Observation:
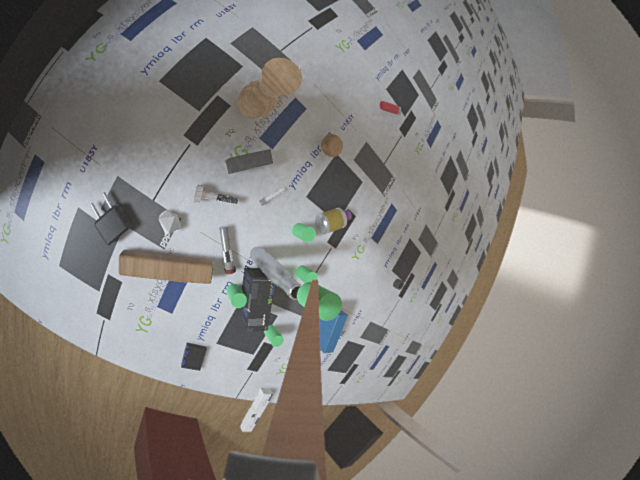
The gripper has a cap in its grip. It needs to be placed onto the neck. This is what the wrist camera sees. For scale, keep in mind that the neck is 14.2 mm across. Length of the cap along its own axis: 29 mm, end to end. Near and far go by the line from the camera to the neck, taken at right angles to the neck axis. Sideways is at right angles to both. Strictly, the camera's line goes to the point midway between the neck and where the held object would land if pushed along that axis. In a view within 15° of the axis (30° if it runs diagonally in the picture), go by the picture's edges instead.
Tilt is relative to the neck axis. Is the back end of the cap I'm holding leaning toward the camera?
Yes.
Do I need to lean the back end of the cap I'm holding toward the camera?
No.
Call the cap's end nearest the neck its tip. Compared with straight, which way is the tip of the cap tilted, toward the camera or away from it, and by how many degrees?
Away from the camera, 6°
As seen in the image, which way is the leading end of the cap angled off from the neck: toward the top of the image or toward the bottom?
bottom
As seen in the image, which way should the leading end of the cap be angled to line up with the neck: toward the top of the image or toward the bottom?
top
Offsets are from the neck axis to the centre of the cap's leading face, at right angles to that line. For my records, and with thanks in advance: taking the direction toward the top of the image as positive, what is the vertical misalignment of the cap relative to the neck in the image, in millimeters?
+5.1 mm
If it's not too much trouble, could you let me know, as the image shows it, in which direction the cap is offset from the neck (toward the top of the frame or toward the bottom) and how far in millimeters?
Toward the top of the frame, 5.1 mm
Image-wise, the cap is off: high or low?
High
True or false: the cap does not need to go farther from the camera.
False
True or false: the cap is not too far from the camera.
True
